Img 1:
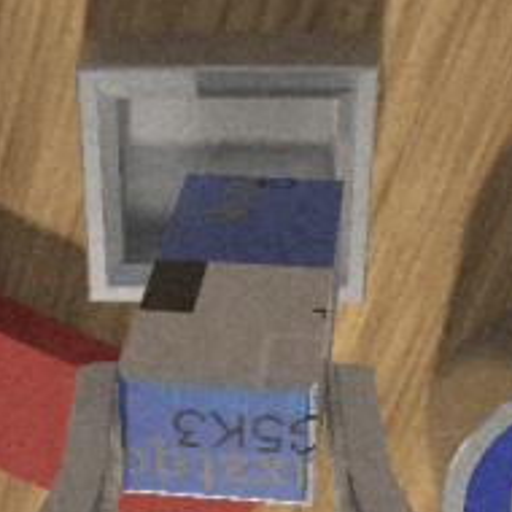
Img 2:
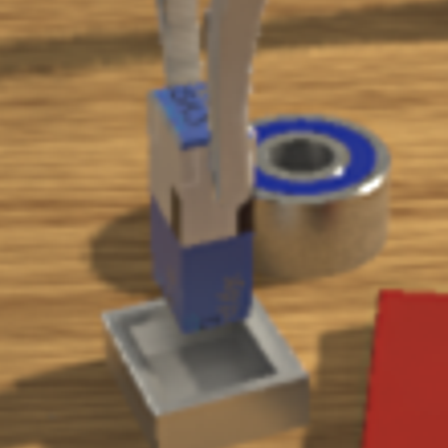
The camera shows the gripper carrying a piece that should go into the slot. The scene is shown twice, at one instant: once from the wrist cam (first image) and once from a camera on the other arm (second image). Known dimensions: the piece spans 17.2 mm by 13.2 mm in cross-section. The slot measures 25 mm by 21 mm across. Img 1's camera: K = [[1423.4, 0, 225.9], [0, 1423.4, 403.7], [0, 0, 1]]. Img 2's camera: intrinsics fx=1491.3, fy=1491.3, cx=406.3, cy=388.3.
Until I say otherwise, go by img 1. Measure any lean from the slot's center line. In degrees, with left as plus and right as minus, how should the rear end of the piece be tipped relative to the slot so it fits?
-7°

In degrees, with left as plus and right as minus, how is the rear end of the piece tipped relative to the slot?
+7°

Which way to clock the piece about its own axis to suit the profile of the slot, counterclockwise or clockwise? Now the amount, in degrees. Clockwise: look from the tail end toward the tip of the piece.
0°

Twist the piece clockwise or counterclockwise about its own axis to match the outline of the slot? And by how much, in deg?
0°

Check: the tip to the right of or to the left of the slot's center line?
right

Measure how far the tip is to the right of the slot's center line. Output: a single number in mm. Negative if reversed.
4.2

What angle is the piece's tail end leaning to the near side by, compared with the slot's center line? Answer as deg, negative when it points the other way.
0

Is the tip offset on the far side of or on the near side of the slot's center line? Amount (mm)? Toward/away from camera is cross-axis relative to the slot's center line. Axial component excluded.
1.7 mm to the far side

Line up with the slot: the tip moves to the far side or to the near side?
near side
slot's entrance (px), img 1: (227, 191)
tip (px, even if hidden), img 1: (265, 228)
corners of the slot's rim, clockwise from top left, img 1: (114, 104), (339, 104), (332, 272), (122, 272)
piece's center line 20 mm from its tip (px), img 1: (245, 316)
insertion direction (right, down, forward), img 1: [0.00, -0.54, 0.84]
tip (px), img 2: (201, 300)
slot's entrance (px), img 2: (202, 342)
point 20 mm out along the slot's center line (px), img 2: (197, 253)
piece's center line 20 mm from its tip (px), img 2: (201, 216)
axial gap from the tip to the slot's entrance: 6.5 mm
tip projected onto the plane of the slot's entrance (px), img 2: (202, 328)
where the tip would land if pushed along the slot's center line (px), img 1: (264, 203)

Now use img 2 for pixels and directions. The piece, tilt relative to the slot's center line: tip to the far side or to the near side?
far side
